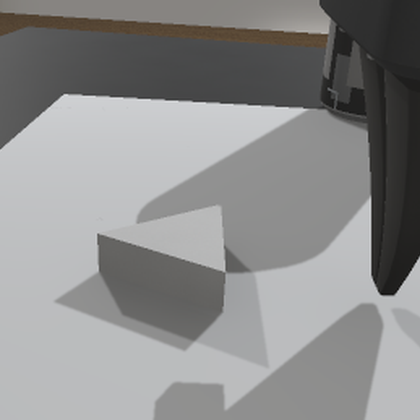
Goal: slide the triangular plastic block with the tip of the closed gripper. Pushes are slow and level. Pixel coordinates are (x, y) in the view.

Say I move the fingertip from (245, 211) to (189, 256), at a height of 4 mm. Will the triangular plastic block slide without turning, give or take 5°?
Yes
